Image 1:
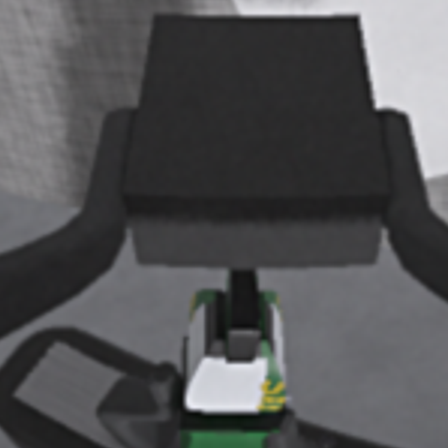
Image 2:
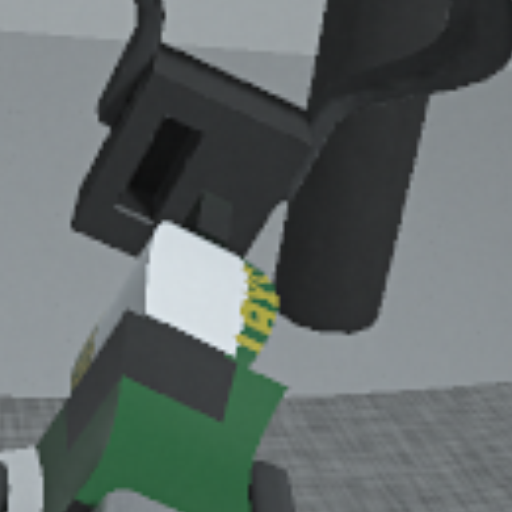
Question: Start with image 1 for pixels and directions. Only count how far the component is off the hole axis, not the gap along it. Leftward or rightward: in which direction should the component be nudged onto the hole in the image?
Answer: Leftward
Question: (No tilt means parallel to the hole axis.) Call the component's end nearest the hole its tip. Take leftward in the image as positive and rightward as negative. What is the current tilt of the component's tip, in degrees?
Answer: -4°
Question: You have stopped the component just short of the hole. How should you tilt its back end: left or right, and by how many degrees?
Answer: Right, 4°
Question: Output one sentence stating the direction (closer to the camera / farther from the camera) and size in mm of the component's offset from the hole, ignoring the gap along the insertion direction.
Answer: The component is 4.4 mm closer to the camera.
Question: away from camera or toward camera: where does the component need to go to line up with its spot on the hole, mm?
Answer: away from camera, 4.4 mm
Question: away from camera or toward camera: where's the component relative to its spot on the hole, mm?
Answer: toward camera, 4.4 mm
